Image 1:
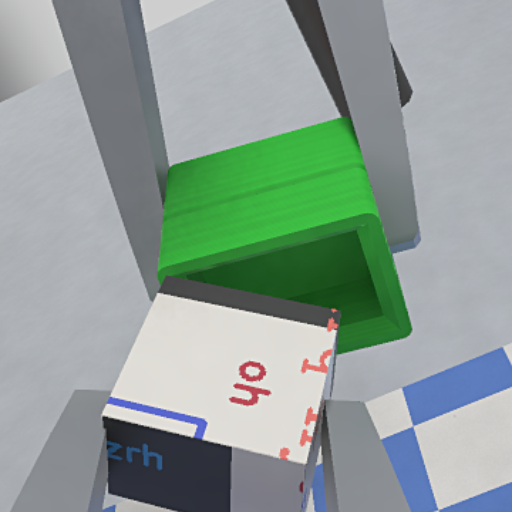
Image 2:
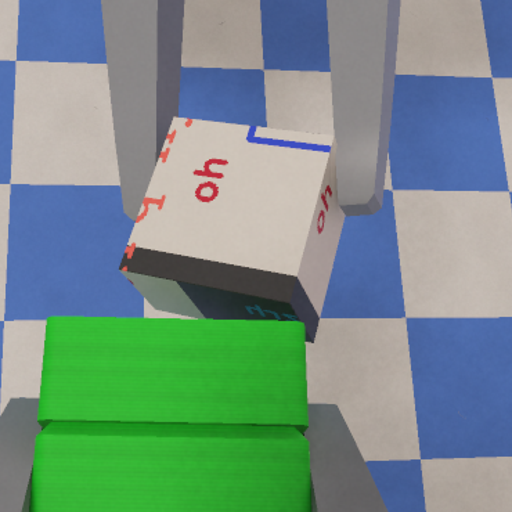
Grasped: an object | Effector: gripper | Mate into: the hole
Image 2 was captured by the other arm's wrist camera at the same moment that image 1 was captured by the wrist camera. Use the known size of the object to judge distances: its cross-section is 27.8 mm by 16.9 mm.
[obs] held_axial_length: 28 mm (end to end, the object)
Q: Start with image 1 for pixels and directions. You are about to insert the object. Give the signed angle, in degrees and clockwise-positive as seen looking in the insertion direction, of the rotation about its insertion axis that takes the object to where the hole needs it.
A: -20°

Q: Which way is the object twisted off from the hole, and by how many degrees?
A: Clockwise, 20°

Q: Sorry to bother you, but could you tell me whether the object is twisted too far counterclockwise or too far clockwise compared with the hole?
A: Clockwise

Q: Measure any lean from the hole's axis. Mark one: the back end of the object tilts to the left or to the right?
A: left

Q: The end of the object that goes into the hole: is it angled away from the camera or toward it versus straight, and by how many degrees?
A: Toward the camera, 5°

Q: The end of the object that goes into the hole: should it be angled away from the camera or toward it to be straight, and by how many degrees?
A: Away from the camera, 5°

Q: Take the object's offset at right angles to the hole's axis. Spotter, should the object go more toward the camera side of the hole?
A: Yes

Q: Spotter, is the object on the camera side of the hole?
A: No

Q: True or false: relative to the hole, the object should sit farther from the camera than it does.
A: False

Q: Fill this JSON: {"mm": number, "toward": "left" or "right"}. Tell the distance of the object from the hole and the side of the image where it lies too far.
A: {"mm": 6.1, "toward": "left"}

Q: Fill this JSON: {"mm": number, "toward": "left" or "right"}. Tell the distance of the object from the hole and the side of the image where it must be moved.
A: {"mm": 6.1, "toward": "right"}
